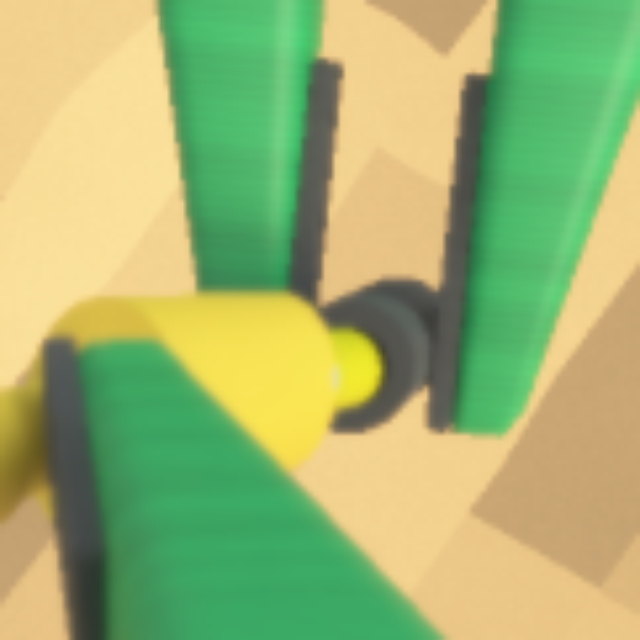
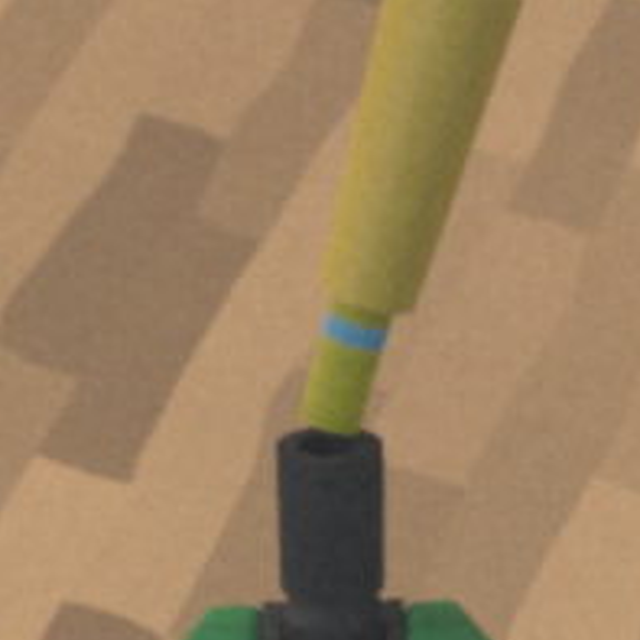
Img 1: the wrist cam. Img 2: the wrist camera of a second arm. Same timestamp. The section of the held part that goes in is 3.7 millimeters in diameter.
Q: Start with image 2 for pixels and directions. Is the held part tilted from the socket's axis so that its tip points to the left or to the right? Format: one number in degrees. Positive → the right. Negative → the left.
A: -17
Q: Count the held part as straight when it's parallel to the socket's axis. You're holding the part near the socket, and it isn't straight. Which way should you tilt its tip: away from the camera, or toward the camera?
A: away
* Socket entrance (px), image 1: [347, 367]
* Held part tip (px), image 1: [345, 368]
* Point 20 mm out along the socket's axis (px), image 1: [305, 395]
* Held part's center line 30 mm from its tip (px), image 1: [60, 433]
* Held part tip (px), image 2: [329, 422]
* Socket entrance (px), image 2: [329, 444]
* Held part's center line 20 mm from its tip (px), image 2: [426, 90]
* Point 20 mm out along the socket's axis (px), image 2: [321, 107]
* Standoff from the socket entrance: 1.4 mm
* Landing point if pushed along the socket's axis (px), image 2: [329, 445]
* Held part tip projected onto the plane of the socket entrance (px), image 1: [347, 366]
